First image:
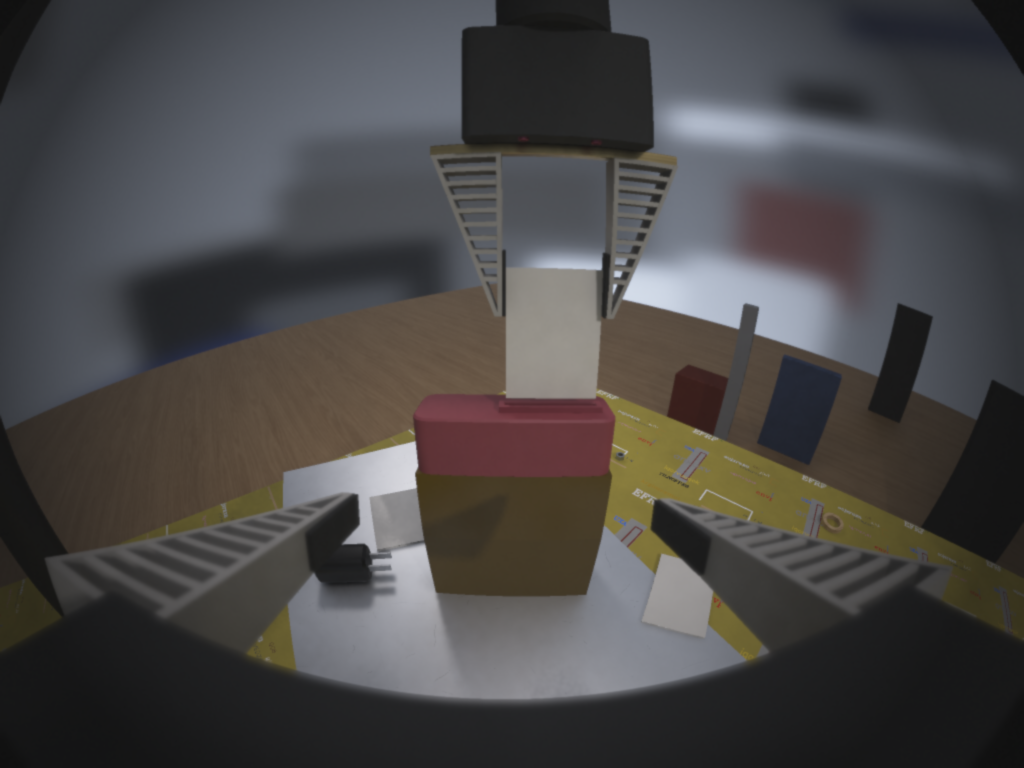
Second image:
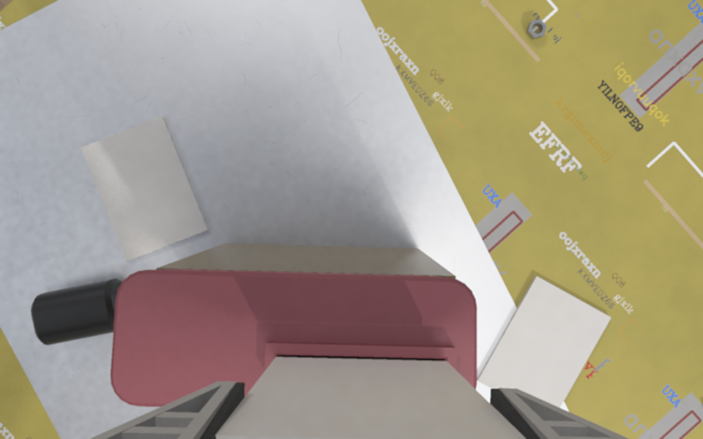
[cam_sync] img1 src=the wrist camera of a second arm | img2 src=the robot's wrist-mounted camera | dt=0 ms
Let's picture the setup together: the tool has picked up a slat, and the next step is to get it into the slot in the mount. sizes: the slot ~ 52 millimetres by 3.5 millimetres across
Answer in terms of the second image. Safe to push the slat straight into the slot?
Yes. It's lined up and straight, so slide it straight in.
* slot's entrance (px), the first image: (550, 404)
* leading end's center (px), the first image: (551, 397)
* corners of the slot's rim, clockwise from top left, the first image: (505, 402), (594, 403), (595, 405), (505, 404)
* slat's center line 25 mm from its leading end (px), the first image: (552, 354)
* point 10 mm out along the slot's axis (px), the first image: (551, 387)
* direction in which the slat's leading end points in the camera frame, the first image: [0.00, 0.95, 0.31]
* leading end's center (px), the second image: (361, 363)
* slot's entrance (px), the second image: (360, 362)
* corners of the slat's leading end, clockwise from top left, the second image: (275, 356), (446, 361), (446, 370), (275, 366)
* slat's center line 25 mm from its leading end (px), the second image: (363, 382)
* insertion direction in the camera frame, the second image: [-0.01, 0.10, 0.99]
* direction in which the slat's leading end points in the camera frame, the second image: [-0.01, 0.10, 1.00]
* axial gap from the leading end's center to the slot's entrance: 4 mm
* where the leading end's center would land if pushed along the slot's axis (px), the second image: (361, 361)
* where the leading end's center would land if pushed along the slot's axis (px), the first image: (550, 403)
